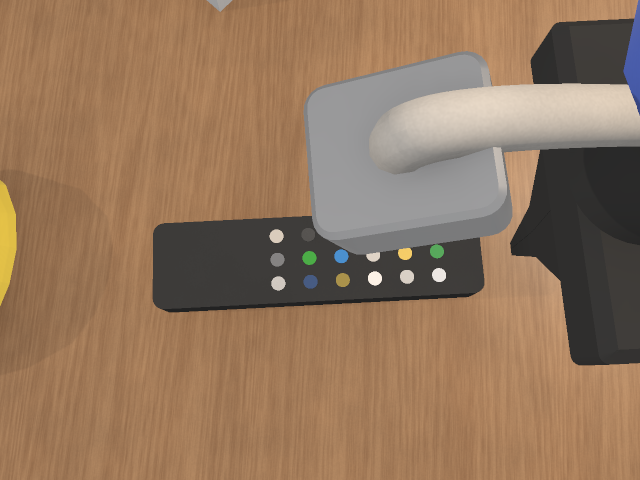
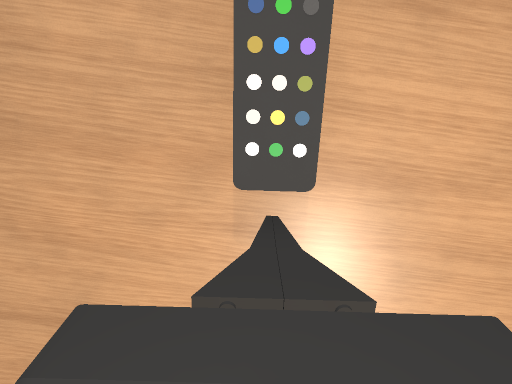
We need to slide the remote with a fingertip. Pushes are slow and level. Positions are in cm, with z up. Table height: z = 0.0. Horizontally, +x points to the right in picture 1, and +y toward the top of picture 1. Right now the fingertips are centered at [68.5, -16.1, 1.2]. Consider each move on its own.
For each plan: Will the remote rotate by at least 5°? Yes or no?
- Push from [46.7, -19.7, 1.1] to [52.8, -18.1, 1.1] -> No
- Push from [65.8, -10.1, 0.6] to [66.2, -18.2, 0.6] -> Yes
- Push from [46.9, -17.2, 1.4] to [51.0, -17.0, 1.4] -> No
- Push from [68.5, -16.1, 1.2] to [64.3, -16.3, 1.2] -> No
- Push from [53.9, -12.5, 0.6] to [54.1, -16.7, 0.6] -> Yes
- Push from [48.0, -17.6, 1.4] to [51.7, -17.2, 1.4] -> No
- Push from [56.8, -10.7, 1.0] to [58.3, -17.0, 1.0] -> No
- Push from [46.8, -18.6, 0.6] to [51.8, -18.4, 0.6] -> No
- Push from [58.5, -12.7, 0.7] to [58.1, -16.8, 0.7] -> No
